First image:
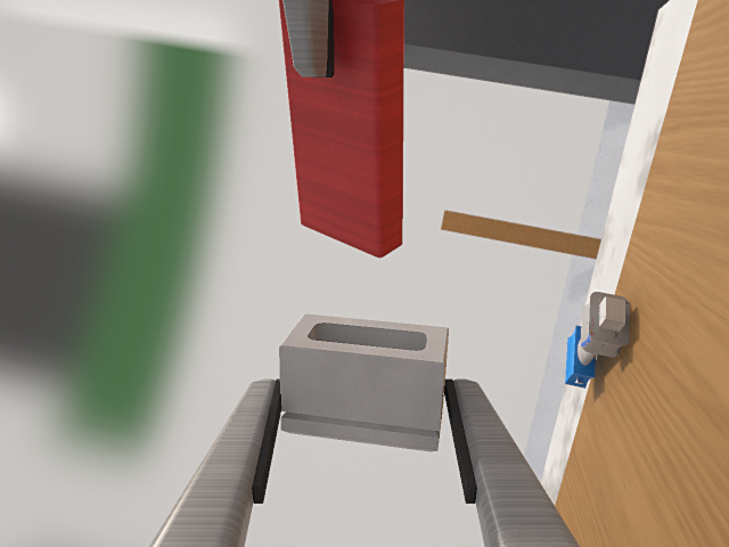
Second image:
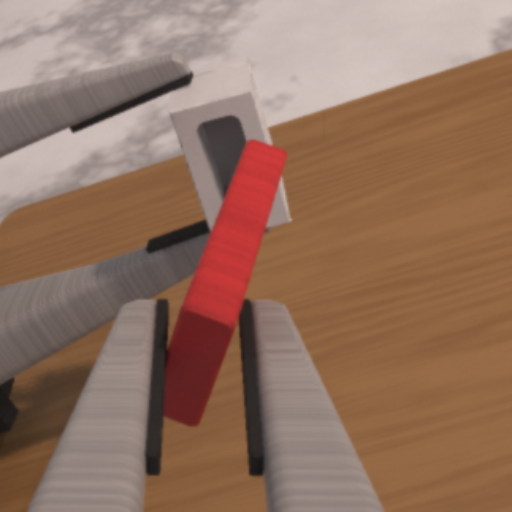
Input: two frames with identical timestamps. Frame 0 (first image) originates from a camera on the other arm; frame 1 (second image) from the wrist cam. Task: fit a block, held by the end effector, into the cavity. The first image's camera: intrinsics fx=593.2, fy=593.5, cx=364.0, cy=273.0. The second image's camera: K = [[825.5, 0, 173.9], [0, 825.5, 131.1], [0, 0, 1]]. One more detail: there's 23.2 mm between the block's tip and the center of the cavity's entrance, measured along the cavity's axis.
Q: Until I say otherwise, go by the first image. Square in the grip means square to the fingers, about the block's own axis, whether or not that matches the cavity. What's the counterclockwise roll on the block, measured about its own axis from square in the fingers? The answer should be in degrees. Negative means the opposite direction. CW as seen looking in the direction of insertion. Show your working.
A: Across its leading end, its midline runs from x=313, y=219 to x=391, y=252
Square in the fingers, that would run from x=305, y=224 to x=398, y=246
So it's rolled about 14° clockwise
=> -14

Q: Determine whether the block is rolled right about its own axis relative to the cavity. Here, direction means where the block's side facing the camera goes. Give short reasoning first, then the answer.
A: Across its leading end, its midline runs from x=313, y=219 to x=391, y=252
Matched to the cavity, that would run from x=299, y=231 to x=402, y=238
So it's rolled about 31° left
=> no

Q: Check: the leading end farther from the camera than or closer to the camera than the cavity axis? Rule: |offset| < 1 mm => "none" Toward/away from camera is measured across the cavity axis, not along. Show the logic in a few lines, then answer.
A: The first image: leading end at x=350, y=235, cavity at x=367, y=336
The second image: leading end at x=252, y=192, cavity at x=231, y=169
Let g be the gap along the axis, d the offset away from the first image's camera, and s the offset to the right in the first image
s ≈ -4.8 mm
In the first image it looks 23.5 mm out along the axis: 0.91 g + 0.42 d + 0.01 s = 23.5
In the second image it looks 3.8 mm across the axis (right is positive): 0.93 d + 0.37 s = 3.8
Solving: g = 23.1 mm, d = 6.0 mm
=> farther

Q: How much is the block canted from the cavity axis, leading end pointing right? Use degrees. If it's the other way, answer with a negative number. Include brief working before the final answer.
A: Leading end at x=350, y=235
50 mm back along its center line: x=339, y=4
If it were straight, that would be at x=354, y=3
The difference has a component of 13.3 px left
At about 5.02 px/mm, that's 13.3 / 5.02 = 2.6 mm
Its rear end leans asin(2.6 / 50) = 3° that way, so its leading end points right
=> 3

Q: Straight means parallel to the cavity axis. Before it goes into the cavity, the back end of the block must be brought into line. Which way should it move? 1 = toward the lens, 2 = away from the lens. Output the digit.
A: 2

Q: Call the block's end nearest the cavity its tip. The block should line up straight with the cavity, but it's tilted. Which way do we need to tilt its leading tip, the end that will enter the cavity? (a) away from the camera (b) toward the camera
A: b
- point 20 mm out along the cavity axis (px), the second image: x=235, y=212
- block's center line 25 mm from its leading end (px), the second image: x=226, y=265
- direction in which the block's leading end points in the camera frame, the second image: [0.27, -0.48, 0.83]
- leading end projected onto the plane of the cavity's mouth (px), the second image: x=245, y=143
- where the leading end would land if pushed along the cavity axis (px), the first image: x=348, y=325
